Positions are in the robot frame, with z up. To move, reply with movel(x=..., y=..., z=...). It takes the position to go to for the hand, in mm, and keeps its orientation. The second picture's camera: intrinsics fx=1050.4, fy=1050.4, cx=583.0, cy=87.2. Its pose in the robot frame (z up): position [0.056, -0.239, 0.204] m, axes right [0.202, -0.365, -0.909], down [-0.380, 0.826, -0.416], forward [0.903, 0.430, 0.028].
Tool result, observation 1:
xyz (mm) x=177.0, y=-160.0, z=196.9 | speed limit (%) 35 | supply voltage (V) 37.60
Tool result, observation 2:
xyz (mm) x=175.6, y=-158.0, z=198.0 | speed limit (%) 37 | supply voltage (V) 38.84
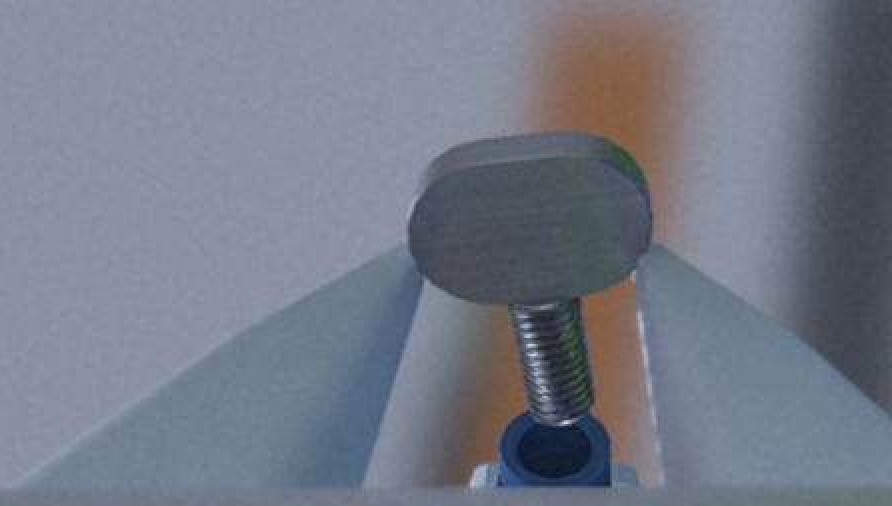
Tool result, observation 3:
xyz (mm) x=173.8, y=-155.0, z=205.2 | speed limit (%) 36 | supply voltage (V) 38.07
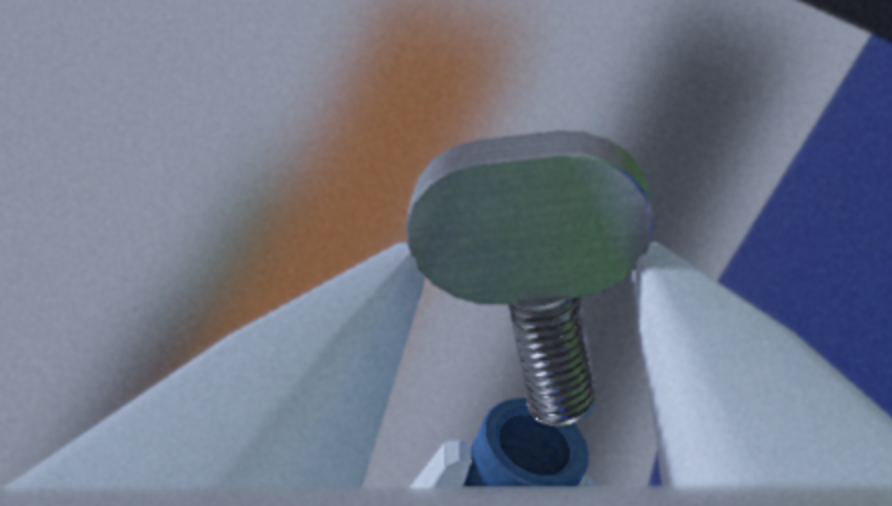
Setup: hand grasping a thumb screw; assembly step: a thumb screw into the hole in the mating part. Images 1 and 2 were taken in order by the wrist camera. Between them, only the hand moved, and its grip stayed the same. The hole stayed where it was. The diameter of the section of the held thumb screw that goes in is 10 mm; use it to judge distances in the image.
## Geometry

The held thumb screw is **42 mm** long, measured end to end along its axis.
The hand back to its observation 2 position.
movel(x=175.6, y=-158.0, z=198.0)
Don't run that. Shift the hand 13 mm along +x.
movel(x=186.8, y=-155.0, z=205.2)
